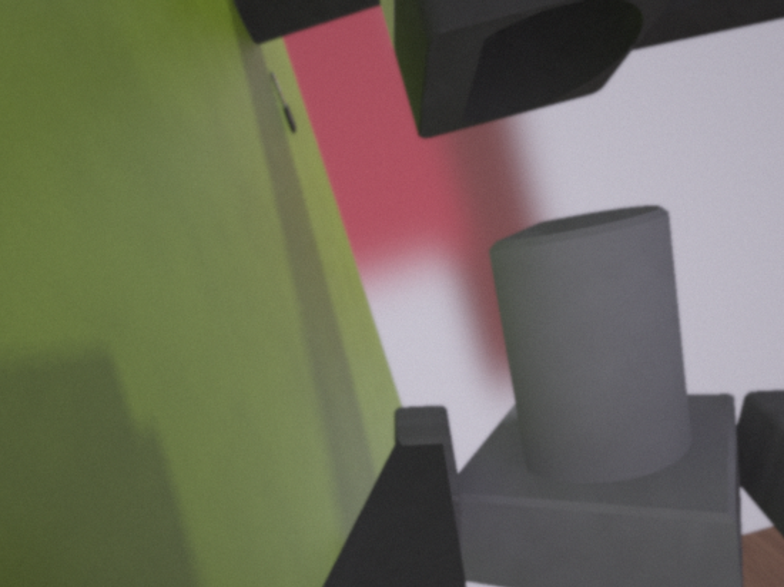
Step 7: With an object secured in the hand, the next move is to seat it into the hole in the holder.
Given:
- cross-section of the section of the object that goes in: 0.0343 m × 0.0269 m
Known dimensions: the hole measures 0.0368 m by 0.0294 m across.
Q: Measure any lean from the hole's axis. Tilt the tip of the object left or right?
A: Left

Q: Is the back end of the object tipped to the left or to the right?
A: left

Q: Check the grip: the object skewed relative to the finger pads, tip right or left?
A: left

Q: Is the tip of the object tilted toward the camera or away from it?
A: toward

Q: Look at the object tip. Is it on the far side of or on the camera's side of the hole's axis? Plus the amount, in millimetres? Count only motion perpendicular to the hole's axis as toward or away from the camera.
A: far side, 4.6 mm

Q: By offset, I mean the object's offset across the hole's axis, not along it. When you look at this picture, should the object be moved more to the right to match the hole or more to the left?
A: right

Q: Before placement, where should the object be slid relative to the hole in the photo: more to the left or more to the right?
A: It should be slid more to the right.

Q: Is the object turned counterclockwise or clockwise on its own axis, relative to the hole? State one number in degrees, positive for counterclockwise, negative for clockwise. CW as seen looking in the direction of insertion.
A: +34

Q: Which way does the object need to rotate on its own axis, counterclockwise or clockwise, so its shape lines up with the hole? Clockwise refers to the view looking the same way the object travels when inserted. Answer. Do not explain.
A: clockwise
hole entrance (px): (532, 70)
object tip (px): (565, 223)
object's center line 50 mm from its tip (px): (600, 472)
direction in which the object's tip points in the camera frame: [-0.20, -0.95, -0.23]
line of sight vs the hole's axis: 68°
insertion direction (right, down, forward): [-0.27, -0.96, 0.01]
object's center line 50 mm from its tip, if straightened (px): (642, 490)
